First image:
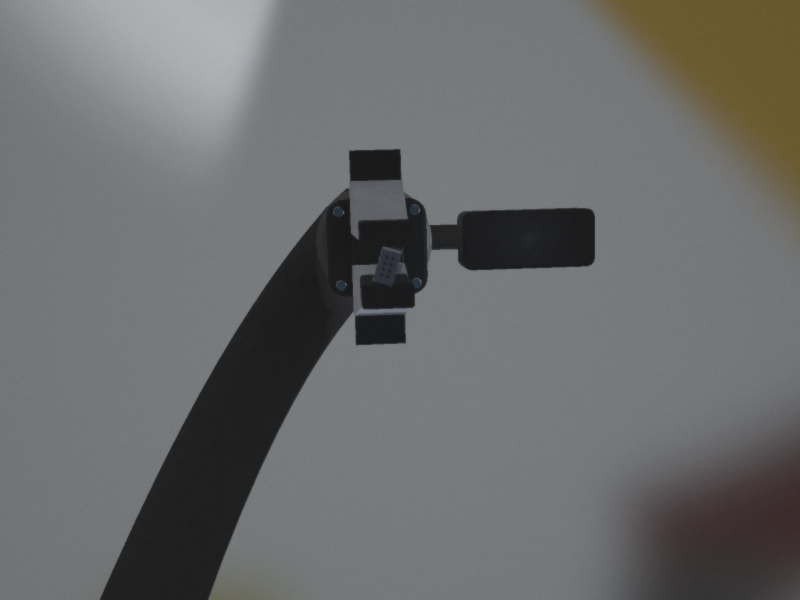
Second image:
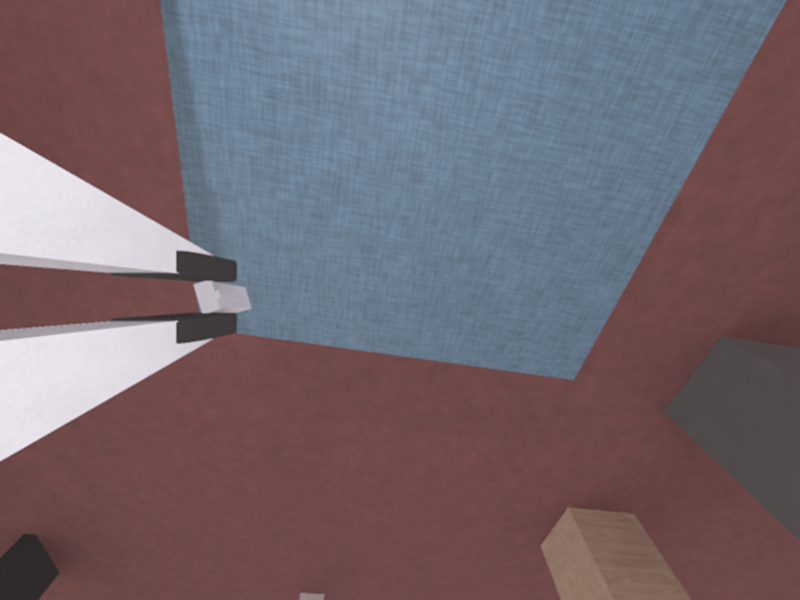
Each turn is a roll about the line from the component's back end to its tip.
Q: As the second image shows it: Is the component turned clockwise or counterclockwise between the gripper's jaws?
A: Counterclockwise
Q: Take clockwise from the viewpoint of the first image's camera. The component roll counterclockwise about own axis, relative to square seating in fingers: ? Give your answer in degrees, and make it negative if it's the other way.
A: -18
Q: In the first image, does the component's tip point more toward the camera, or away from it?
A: Toward
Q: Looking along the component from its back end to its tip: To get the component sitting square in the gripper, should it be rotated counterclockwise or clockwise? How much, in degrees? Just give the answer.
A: Clockwise, 18°
